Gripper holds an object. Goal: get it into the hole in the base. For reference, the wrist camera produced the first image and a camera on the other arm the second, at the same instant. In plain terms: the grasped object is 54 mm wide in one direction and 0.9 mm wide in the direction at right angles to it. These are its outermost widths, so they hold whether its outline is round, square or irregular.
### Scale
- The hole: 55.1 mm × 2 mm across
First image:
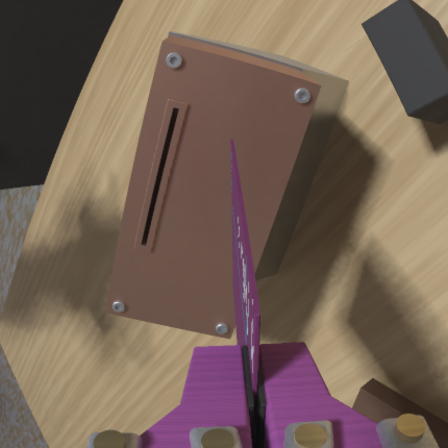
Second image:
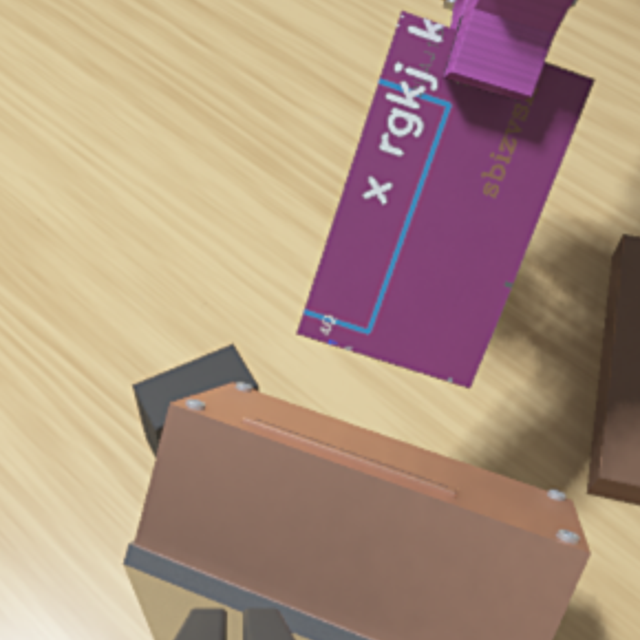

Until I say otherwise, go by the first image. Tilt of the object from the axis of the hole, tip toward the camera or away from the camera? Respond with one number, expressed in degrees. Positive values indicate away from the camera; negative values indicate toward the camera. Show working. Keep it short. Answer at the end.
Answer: Tip at (233,219)
50 mm back along its center line: (242,312)
If it were straight, that would be at (243,309)
The difference has a component of 4.1 px away from the camera
At about 3.49 px/mm, that's 4.1 / 3.49 = 1.2 mm
Its rear end leans asin(1.2 / 50) = 1° that way, so its tip points toward the camera
=> -1

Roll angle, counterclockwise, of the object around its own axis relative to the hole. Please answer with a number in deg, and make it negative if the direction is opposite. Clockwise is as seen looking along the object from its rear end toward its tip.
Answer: +17

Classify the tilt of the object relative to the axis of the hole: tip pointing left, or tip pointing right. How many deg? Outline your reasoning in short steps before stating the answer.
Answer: Tip at (233,219)
50 mm back along its center line: (242,312)
If it were straight, that would be at (243,309)
The difference has a component of 0.7 px left
At about 4.23 px/mm, that's 0.7 / 4.23 = 0.2 mm
Its rear end leans asin(0.2 / 50) = 0° that way
=> 0°

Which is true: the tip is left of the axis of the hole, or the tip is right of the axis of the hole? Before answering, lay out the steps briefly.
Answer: Tip at (233,219), hole at (158,180)
Gap along the axis ≈ 22.6 mm
Pushed straight in, it lands at (230,193)
Its miss has a component of 72.6 px right
Scale that way ≈ 2.75 px/mm
Offset = 72.6 / 2.75 = 26.4 mm
=> Right

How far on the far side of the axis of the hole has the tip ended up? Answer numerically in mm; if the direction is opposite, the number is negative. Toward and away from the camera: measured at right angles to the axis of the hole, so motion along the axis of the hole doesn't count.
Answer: +3.5

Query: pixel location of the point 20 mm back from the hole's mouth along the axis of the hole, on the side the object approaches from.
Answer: (152,201)

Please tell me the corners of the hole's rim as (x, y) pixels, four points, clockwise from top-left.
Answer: (173,108), (178,109), (146,245), (141,244)

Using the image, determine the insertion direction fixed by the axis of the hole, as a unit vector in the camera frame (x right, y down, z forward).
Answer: [-0.01, -0.52, 0.85]

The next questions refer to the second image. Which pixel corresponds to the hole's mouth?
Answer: (349,452)

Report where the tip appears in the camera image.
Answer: (383,362)

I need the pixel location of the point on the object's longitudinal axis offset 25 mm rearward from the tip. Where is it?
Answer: (414,277)

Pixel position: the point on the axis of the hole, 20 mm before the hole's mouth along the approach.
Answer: (372,381)

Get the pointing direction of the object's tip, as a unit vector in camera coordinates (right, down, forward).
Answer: [-0.30, 0.90, 0.31]

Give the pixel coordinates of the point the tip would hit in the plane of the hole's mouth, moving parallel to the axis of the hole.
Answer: (359,434)
